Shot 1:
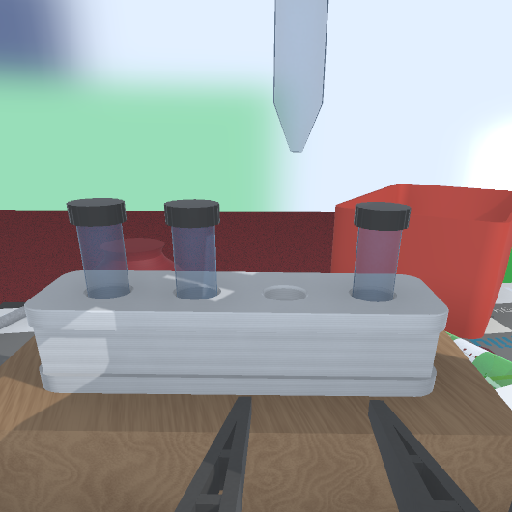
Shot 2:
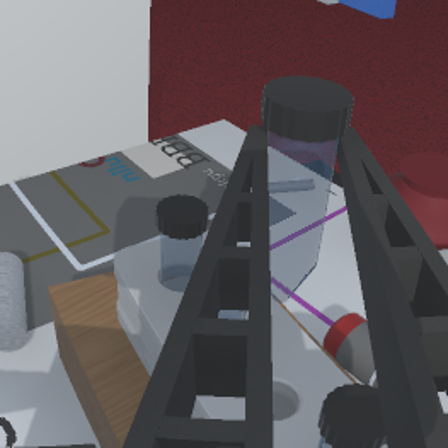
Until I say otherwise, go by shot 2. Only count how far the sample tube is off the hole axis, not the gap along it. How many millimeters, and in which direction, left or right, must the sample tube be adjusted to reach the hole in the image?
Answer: 2.6 mm, right

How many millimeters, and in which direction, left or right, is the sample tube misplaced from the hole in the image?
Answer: 2.6 mm, left

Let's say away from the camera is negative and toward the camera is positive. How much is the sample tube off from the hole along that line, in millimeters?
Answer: +4.6 mm

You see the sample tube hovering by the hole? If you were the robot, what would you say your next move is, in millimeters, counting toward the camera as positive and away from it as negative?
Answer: -4.6 mm

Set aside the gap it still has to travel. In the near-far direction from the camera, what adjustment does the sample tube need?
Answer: Move it farther from the camera.
